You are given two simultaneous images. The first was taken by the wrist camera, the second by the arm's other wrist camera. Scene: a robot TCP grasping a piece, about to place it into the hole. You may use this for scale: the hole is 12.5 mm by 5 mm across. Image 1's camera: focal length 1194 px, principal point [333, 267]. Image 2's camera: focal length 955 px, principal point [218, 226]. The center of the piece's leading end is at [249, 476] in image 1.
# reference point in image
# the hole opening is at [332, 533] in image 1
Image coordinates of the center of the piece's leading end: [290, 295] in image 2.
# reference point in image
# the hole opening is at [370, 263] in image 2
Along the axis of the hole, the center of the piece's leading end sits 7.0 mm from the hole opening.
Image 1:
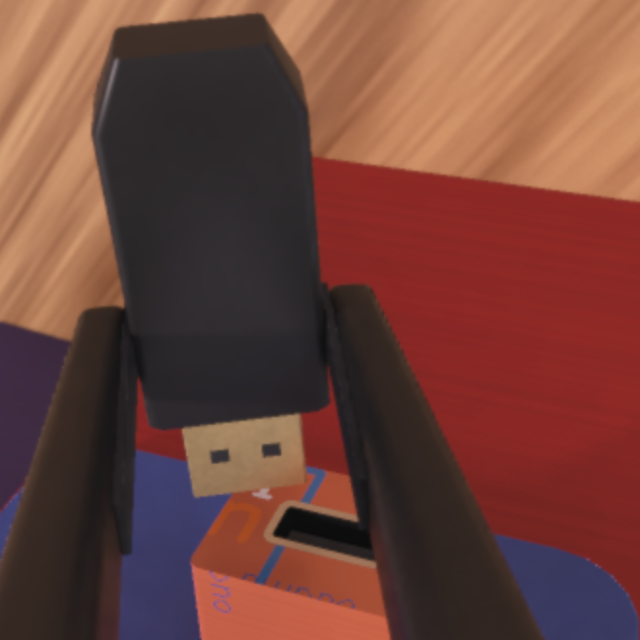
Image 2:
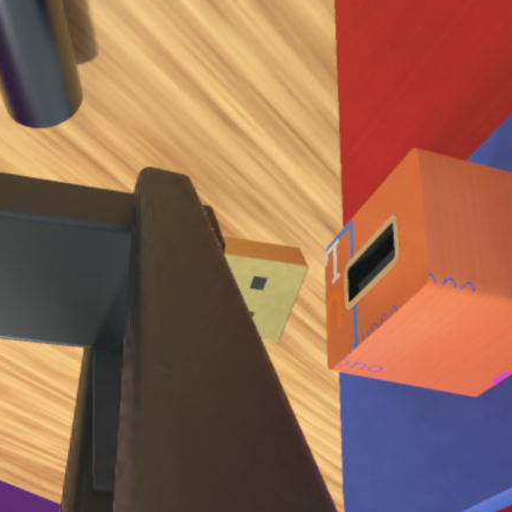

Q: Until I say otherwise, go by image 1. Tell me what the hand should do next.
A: Tilt the piece's rear end 4° away from the viewer, pivoting on its tip. Roll it 27° clockwise, as seen from its rear end. Move the piece 9 mm to the right and 2 mm toward the viewer. Then slide it straight in.
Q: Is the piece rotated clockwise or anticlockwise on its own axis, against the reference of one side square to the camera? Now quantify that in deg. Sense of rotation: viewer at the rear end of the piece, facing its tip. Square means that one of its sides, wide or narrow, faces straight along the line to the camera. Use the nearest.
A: clockwise, 2°
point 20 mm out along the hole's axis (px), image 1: [326, 386]
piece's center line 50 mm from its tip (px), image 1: [191, 46]
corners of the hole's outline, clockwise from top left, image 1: [288, 505], [395, 531], [380, 563], [270, 536]
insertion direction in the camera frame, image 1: [0.03, 0.85, 0.52]
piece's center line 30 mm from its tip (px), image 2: [56, 263]
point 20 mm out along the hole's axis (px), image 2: [216, 230]
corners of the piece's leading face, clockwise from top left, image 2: [300, 246], [310, 266], [279, 343], [271, 321]
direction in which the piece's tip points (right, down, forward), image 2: [0.94, 0.15, 0.30]
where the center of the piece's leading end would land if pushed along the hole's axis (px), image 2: [340, 305]
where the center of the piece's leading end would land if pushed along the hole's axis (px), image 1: [254, 525]
